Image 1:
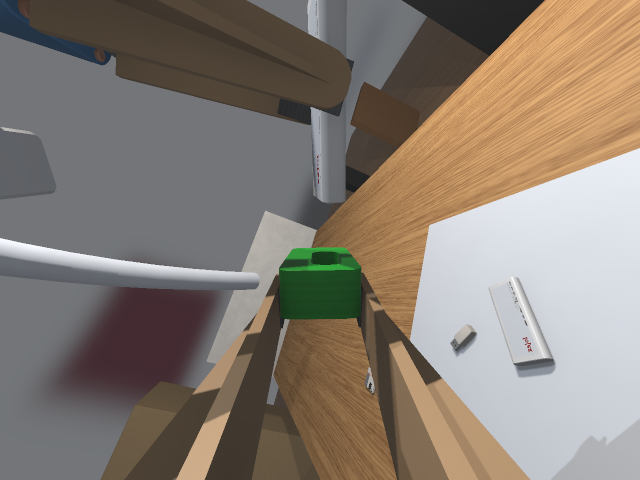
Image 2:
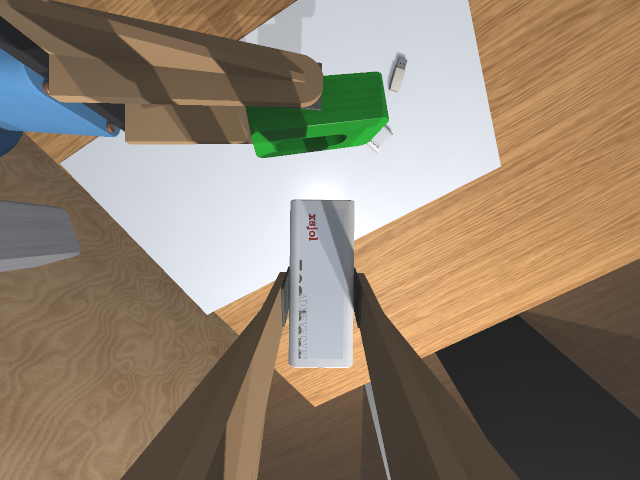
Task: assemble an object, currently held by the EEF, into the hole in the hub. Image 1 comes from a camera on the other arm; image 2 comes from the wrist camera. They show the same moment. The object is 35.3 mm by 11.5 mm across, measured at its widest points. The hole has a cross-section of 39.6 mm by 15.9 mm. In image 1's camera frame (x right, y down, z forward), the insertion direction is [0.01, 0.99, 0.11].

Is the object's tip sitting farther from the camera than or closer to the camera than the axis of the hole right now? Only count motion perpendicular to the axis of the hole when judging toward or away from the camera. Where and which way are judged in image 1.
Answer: Farther
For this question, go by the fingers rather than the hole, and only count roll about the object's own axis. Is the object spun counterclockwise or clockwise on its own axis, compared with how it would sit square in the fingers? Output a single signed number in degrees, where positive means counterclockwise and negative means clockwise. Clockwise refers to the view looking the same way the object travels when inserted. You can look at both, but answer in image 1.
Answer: 0
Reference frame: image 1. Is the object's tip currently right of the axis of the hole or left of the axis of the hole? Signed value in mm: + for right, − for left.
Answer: 1
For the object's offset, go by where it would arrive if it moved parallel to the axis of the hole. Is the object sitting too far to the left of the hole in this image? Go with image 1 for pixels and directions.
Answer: No
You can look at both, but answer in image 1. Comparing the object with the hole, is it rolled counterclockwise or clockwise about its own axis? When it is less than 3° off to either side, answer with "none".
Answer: Counterclockwise
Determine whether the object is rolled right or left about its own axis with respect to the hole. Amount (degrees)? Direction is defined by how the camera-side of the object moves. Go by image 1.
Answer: 9° right
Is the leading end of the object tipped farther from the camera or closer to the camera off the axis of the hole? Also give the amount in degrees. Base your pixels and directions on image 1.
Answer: 11° farther
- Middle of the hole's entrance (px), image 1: (325,257)
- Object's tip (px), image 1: (327,198)
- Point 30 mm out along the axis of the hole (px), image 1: (325,201)
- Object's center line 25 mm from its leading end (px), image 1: (327,148)
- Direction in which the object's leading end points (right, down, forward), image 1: [0.02, 0.95, 0.30]
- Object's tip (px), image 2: (322,201)
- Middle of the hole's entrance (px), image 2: (311,143)
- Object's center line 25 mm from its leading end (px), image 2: (321,246)
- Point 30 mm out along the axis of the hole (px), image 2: (320,198)
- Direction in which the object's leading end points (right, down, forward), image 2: [0.01, -1.00, 0.00]
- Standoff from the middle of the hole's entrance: 32 mm
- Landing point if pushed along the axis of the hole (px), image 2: (312,144)
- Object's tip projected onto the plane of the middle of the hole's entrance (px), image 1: (328,256)
